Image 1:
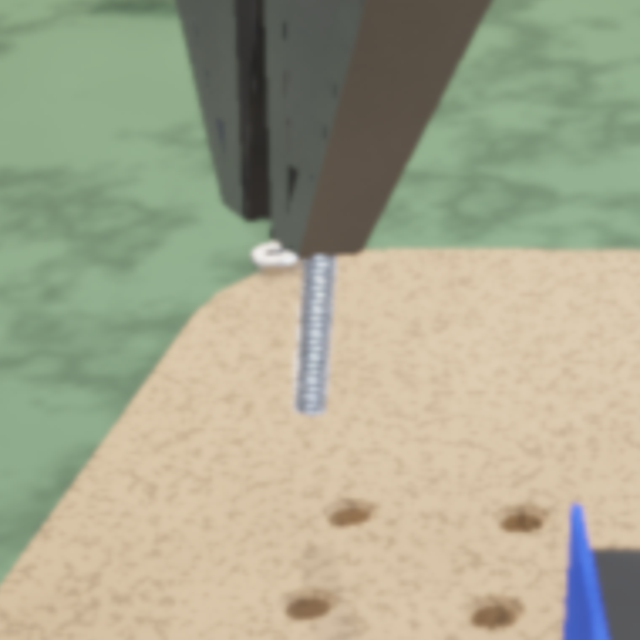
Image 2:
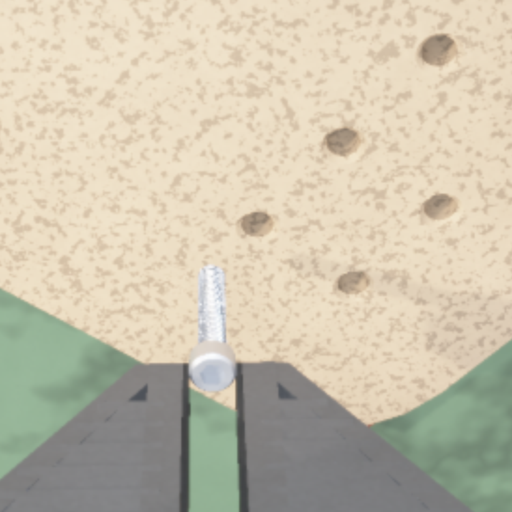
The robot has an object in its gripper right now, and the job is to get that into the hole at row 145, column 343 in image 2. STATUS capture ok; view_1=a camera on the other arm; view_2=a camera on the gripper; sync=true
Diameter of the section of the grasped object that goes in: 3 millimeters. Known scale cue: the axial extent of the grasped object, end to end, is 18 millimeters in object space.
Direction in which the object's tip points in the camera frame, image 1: [-0.08, 0.91, 0.41]
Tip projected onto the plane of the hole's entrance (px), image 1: x=317, y=489
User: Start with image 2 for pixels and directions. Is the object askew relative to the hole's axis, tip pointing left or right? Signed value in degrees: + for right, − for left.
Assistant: -1
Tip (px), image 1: x=309, y=410
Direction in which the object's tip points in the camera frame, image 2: [-0.04, -0.58, 0.81]
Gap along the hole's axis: 8 mm
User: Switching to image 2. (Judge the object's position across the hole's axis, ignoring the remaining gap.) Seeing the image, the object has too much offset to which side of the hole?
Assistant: The left
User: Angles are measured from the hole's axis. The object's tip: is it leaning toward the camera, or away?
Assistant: away
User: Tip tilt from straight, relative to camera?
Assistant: 10° away from the camera.
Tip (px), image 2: x=211, y=275
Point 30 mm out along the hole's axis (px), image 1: x=505, y=168
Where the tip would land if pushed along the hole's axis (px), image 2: x=211, y=231
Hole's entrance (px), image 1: x=521, y=518
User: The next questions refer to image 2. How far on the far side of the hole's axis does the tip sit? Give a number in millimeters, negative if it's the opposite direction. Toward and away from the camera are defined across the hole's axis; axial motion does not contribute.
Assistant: +11
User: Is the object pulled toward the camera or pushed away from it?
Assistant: pushed
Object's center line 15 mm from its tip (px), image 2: x=212, y=355
